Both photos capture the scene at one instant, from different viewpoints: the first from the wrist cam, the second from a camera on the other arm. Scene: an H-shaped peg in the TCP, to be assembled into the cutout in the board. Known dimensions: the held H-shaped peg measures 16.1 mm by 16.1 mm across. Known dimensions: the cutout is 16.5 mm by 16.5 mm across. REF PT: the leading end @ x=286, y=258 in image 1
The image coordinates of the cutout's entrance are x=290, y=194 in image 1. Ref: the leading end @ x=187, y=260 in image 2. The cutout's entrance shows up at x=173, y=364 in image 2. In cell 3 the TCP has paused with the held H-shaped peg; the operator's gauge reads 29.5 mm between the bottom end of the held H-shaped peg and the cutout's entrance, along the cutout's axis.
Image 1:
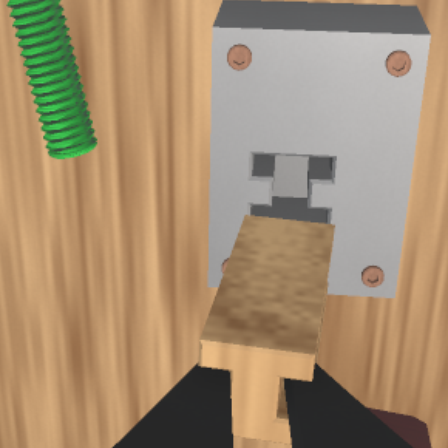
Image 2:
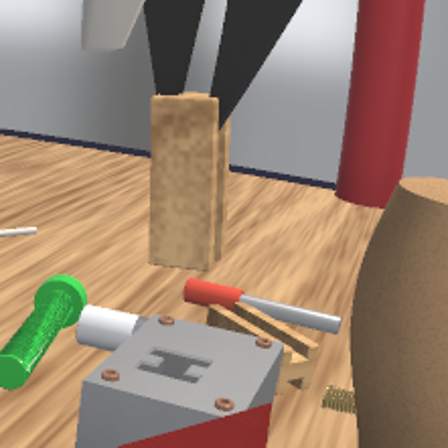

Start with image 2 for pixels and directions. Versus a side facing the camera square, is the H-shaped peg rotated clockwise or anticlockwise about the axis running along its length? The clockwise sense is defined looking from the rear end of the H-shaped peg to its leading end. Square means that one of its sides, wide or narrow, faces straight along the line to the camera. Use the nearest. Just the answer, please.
clockwise
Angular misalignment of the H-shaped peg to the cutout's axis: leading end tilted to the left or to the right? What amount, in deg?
right, 5°
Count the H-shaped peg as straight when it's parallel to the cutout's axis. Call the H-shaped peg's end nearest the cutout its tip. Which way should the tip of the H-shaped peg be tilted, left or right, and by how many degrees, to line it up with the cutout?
Left, 5 degrees
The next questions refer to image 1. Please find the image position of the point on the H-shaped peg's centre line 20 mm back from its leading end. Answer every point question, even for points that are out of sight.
x=272, y=313
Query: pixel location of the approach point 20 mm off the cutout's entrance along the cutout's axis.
x=288, y=235
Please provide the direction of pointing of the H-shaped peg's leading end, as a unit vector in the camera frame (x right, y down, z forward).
[0.19, -0.49, 0.85]
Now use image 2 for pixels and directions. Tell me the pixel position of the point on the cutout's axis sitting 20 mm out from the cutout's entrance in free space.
x=183, y=295
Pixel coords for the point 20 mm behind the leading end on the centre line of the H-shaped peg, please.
x=190, y=185
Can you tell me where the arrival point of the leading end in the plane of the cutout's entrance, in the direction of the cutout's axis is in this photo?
x=173, y=363
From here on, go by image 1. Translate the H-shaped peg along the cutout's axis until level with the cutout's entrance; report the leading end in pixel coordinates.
x=289, y=194
